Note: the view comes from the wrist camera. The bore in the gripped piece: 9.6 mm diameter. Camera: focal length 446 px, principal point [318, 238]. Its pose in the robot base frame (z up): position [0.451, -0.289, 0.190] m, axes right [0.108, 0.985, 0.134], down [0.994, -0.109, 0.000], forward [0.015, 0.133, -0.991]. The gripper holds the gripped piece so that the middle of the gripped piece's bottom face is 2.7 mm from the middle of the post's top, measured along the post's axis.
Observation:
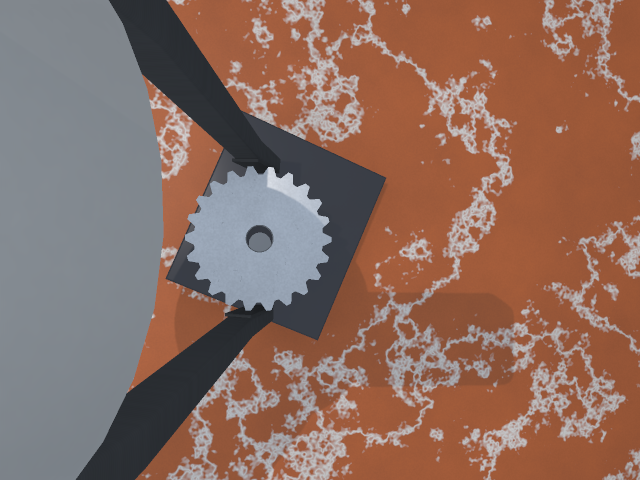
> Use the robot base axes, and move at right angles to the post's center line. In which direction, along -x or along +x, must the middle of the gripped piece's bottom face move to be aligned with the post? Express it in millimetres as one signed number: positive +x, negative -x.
1.8

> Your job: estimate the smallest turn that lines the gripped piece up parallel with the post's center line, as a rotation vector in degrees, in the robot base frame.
[0, 0, 0]

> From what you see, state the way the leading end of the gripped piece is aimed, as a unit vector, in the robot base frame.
[0.00, 0.00, -1.00]

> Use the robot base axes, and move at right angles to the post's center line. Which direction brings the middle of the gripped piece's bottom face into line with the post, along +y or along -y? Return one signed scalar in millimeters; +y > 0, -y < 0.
0.0

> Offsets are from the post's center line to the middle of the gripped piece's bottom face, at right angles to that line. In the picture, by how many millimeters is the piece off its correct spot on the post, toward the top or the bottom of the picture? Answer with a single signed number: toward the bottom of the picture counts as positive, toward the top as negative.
-1.8 mm

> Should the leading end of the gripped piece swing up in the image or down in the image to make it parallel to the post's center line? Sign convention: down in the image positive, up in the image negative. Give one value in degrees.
0
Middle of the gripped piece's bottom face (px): [259, 238]
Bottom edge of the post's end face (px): [259, 254]
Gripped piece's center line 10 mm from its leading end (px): [259, 238]
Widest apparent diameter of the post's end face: 22 px
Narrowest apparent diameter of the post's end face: 22 px
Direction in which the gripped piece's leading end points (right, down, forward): [-0.13, 0.00, 0.99]
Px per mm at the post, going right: 2.7
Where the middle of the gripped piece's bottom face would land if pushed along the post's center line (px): [259, 238]
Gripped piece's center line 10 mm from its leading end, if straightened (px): [259, 238]
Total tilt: 0°
